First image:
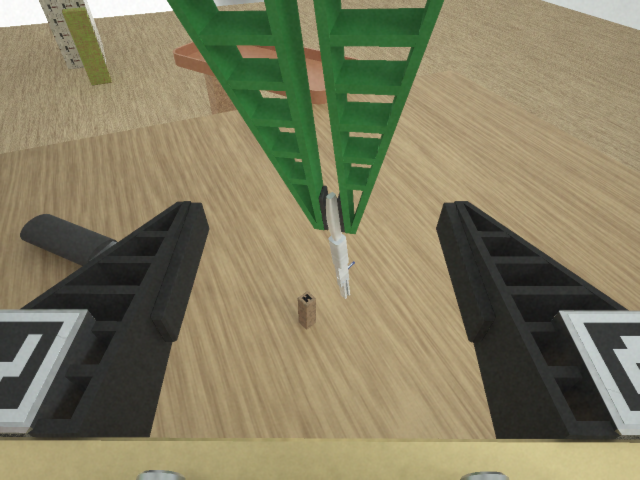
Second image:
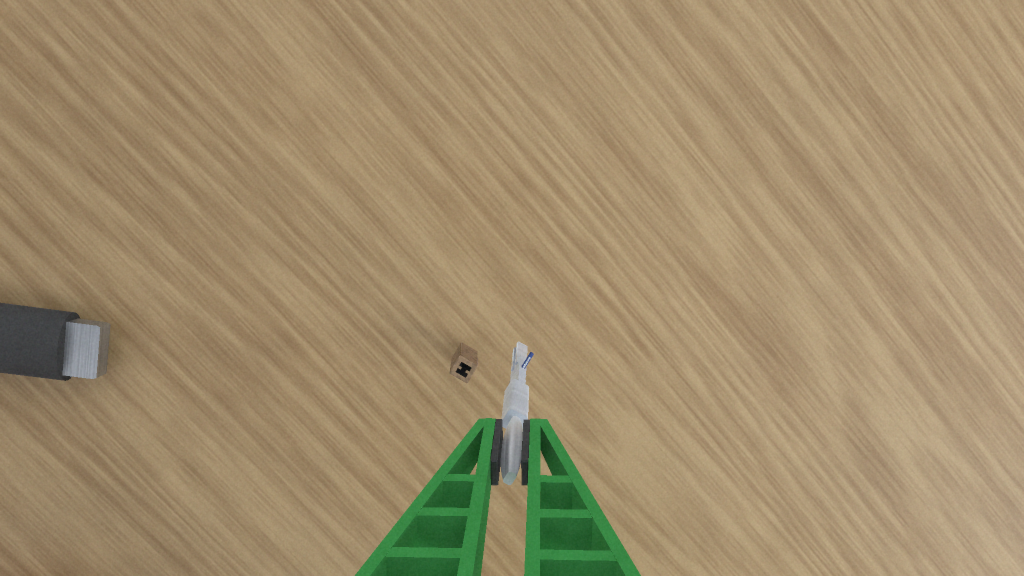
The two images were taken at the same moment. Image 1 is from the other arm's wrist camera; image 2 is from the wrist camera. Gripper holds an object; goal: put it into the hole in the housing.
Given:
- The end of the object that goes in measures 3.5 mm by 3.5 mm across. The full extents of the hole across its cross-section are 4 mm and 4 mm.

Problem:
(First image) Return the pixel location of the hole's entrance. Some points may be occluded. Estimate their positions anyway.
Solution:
[306, 298]
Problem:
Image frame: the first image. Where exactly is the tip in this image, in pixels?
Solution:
[345, 295]
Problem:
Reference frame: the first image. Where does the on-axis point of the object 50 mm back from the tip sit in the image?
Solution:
[337, 237]
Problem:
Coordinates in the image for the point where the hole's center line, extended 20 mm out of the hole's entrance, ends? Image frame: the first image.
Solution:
[306, 272]
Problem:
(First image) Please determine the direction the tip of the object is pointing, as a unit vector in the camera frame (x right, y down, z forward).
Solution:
[0.12, 0.59, 0.80]
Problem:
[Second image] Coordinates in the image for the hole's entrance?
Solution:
[463, 369]
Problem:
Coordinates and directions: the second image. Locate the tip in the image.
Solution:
[520, 347]
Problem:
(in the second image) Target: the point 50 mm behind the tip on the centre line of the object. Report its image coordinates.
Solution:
[514, 422]
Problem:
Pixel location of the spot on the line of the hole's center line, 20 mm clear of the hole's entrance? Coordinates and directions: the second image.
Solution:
[462, 385]
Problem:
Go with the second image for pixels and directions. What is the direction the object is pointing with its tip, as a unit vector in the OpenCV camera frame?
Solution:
[0.04, -0.30, 0.95]
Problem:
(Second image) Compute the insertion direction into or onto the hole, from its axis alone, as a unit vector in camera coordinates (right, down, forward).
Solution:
[-0.05, -0.12, 0.99]
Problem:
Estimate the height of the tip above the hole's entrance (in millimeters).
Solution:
1 mm
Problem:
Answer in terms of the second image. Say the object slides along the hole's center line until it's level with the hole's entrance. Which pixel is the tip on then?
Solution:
[520, 347]
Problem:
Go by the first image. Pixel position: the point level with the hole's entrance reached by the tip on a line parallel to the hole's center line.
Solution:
[345, 295]
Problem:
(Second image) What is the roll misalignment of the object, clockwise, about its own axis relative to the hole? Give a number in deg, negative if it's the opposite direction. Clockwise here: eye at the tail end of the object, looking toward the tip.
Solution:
-1.7
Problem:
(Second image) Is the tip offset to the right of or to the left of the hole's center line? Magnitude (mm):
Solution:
Right, 19 mm
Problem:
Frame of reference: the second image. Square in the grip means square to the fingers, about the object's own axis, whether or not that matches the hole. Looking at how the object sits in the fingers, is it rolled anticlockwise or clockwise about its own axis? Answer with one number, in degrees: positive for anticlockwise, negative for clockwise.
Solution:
-30.2
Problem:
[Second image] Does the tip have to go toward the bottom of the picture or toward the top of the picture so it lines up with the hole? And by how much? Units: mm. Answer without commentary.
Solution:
Down, 7 mm
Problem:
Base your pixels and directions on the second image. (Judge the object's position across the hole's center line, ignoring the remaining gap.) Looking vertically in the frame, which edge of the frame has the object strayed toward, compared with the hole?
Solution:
The top edge
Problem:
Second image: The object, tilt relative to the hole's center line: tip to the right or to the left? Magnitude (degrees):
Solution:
Right, 5.3°
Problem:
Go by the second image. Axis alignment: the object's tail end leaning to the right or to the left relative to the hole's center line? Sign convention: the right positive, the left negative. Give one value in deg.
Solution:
-5.3
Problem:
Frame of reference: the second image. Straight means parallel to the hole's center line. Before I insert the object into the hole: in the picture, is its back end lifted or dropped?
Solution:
Dropped
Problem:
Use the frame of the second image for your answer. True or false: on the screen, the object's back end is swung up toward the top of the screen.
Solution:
False
